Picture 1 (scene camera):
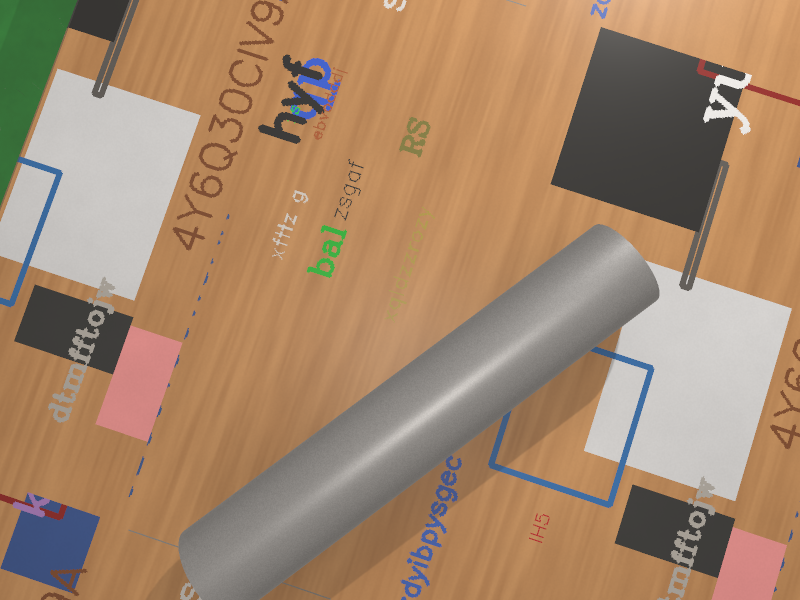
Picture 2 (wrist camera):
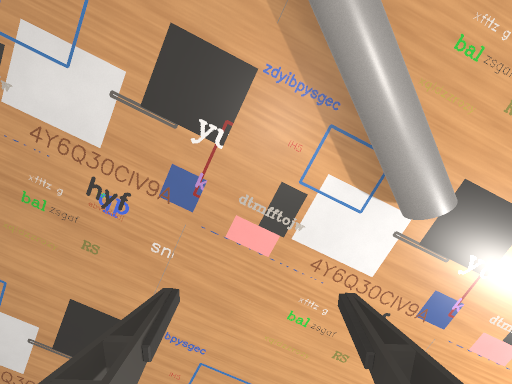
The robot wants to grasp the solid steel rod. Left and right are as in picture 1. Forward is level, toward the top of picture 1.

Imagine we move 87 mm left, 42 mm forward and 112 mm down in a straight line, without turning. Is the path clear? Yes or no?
No
